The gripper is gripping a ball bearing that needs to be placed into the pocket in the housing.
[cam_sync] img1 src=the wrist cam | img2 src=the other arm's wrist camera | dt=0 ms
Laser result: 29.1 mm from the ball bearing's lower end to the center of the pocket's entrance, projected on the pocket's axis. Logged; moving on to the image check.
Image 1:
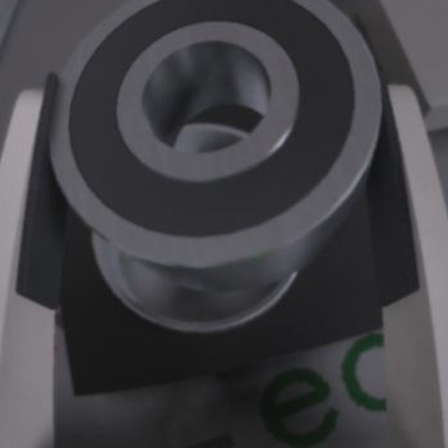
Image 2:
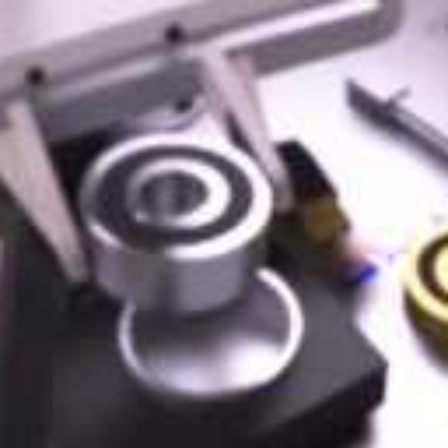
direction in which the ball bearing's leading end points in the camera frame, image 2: [-0.09, 0.64, 0.77]
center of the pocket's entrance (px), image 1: (198, 219)
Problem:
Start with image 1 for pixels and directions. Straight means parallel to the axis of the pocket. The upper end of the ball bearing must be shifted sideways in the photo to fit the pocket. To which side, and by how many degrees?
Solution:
Right, 7.0°
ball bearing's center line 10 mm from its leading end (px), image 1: (212, 114)
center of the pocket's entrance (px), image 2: (210, 324)
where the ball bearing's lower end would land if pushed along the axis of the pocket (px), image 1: (231, 217)
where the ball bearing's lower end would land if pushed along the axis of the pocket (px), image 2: (185, 333)
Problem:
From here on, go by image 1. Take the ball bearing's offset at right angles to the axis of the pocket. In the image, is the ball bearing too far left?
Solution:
No
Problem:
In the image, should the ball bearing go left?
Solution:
Yes
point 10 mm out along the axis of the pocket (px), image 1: (193, 202)
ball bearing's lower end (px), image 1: (225, 150)
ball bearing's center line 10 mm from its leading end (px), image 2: (175, 210)
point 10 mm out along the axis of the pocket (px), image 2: (207, 295)
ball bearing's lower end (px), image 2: (174, 245)
